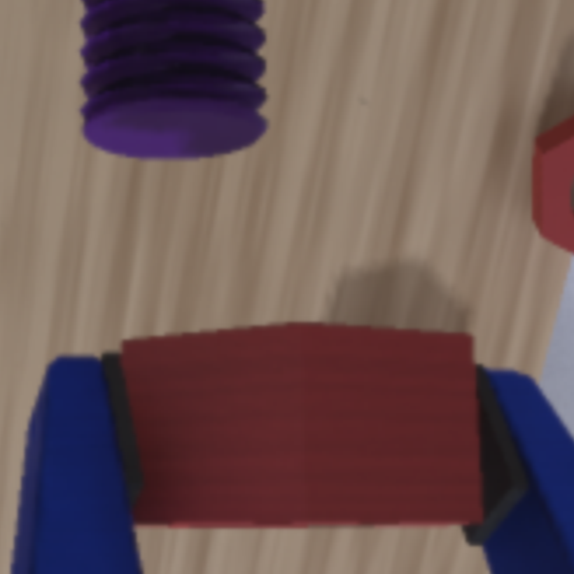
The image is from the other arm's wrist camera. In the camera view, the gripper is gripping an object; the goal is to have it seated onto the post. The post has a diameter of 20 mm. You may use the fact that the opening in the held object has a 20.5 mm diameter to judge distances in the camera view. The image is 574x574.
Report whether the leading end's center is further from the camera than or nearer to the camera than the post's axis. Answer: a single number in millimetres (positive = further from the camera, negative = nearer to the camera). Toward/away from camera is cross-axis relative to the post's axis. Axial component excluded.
-4.7
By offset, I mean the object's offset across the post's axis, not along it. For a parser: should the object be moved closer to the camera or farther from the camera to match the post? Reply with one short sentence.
It should be moved farther from the camera.
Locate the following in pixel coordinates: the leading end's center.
[291, 349]
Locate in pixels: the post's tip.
[174, 136]
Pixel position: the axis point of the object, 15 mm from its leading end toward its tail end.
[295, 504]
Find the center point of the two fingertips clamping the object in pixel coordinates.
[282, 388]
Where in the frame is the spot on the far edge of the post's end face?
[177, 159]
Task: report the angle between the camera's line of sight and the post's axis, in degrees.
73.8 degrees
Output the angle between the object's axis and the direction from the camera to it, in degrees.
82.3 degrees
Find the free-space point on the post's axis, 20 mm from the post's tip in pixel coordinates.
[176, 326]
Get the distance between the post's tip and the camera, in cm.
15.2 cm
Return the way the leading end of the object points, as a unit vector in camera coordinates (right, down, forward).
[0.00, -0.99, 0.17]
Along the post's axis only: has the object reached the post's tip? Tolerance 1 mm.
No
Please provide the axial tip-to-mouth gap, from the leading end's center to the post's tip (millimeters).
23.3 mm
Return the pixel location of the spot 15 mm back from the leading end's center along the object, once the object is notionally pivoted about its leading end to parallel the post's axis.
[295, 504]
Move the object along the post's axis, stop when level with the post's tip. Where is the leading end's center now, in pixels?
[284, 120]
